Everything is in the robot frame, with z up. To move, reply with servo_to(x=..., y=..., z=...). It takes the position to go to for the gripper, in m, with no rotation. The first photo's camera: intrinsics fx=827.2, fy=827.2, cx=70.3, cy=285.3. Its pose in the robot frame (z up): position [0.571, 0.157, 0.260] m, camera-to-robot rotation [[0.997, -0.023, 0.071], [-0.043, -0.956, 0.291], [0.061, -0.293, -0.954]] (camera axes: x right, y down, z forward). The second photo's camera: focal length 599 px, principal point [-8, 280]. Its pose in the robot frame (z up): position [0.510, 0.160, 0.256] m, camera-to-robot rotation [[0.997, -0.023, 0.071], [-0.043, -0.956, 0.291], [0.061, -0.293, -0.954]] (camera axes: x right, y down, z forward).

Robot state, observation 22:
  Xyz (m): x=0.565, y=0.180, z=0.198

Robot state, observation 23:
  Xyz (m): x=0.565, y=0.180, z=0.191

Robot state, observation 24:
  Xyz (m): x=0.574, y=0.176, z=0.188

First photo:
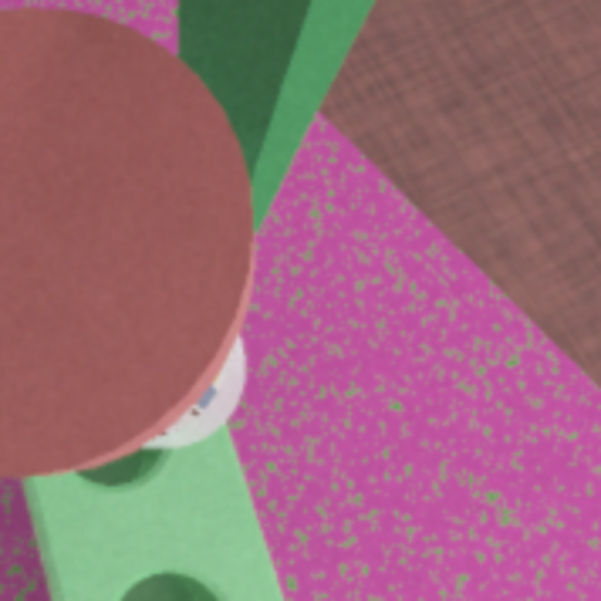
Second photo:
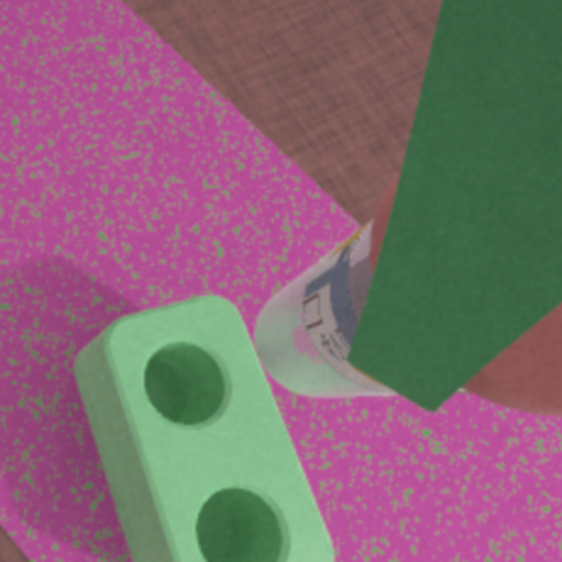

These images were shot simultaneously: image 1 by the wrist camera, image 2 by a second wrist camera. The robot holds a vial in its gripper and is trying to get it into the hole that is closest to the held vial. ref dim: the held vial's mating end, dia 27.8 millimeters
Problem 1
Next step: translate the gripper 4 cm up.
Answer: servo_to(x=0.574, y=0.176, z=0.228)
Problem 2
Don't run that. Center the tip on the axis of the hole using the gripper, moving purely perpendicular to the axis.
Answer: servo_to(x=0.574, y=0.177, z=0.188)
